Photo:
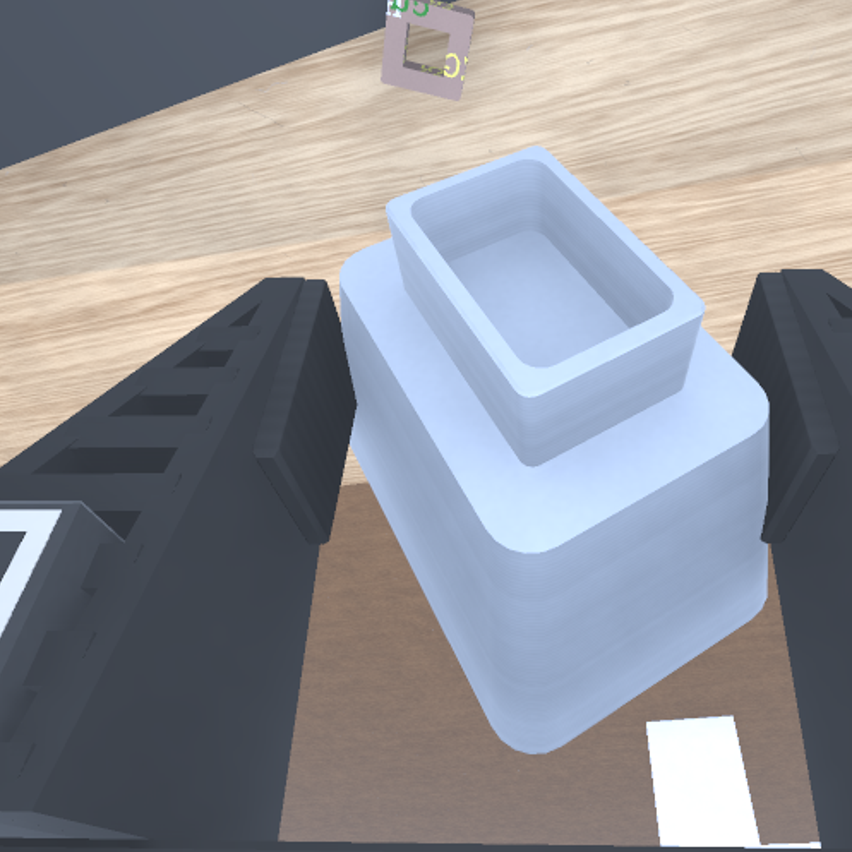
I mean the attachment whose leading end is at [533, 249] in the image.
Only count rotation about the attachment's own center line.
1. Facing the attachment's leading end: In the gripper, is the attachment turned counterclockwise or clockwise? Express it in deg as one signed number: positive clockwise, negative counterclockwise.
-31
